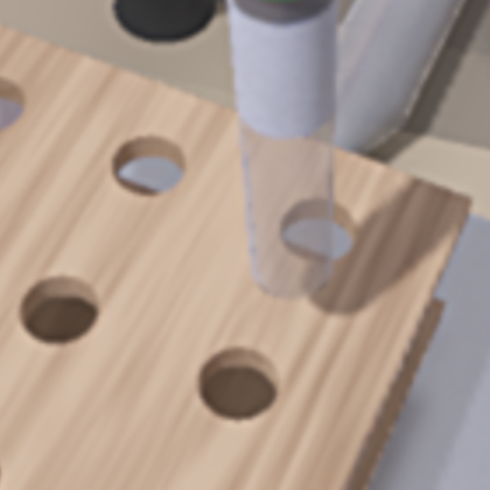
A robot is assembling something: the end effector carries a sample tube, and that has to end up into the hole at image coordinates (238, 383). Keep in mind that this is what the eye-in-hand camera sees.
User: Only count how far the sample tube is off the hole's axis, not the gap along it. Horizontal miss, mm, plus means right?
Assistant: 7 mm

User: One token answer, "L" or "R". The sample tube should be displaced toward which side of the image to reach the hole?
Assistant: L

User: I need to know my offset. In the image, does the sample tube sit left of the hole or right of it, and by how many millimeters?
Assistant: Right of it, 7 mm

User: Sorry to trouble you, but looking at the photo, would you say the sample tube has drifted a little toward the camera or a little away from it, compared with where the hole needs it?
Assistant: away

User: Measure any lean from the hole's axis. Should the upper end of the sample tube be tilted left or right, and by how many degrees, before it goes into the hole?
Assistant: Right, 3 degrees
